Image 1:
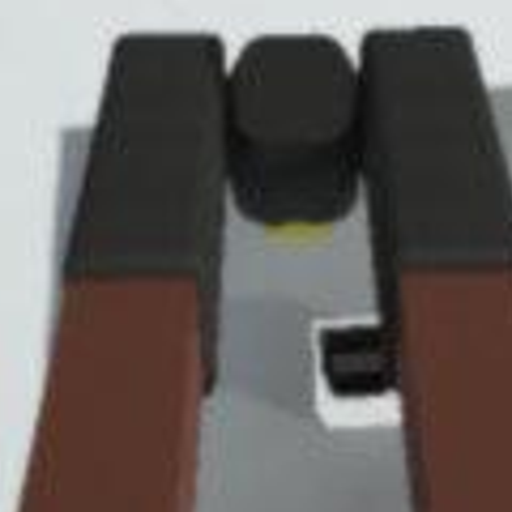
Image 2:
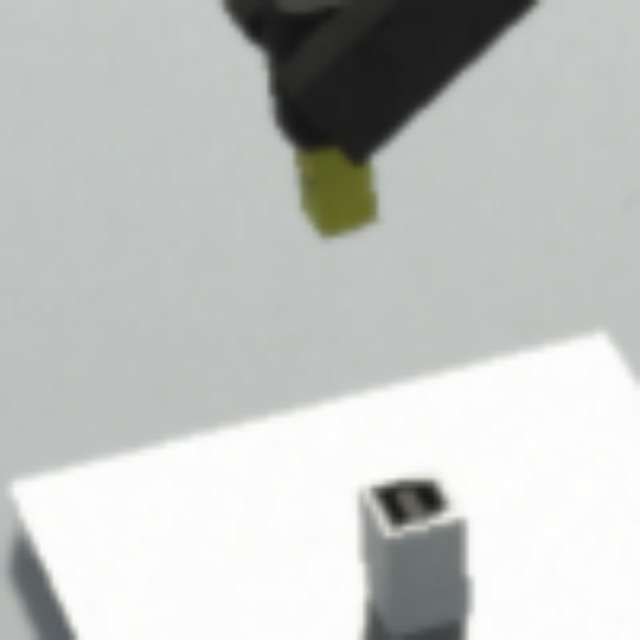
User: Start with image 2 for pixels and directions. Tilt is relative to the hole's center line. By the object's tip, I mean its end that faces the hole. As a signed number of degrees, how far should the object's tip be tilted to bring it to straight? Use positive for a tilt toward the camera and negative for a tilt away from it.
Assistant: -8°

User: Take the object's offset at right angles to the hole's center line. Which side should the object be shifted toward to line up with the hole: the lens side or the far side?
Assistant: the far side

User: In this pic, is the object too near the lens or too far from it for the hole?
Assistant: Too near

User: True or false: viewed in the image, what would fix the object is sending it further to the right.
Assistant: True

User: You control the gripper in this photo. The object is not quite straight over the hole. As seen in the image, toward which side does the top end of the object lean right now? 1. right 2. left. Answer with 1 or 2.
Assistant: 2
